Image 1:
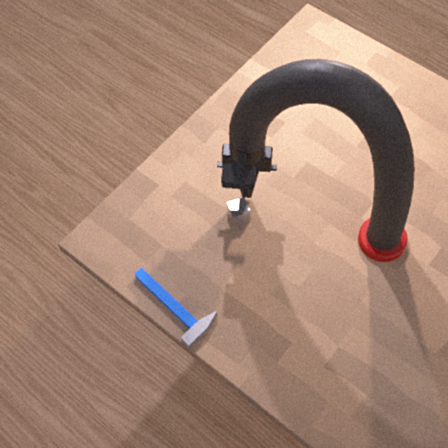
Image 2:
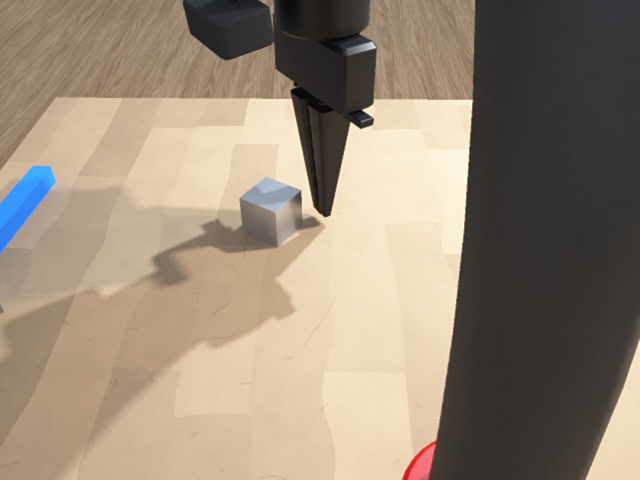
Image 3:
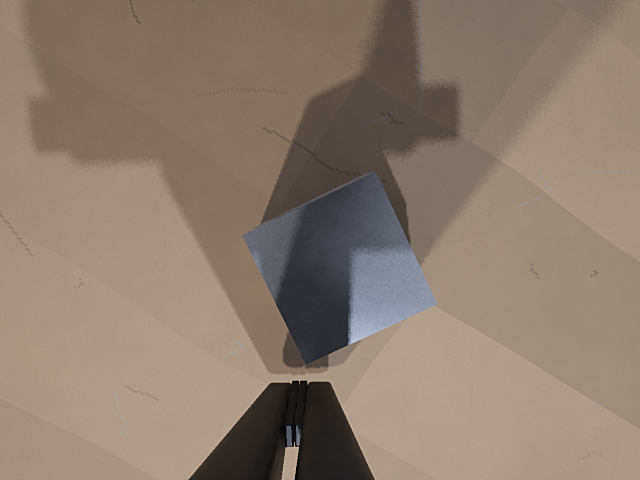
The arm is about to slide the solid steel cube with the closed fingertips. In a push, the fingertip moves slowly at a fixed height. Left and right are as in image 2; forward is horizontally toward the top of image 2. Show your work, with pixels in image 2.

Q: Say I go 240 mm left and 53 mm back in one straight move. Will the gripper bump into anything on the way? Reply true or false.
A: Path of the gripper's tip: (322, 212) to (7, 255)
Height above the table: 8 mm to 8 mm
After 15 mm, a finger hits the solid steel cube at (301, 207).
Answer: true
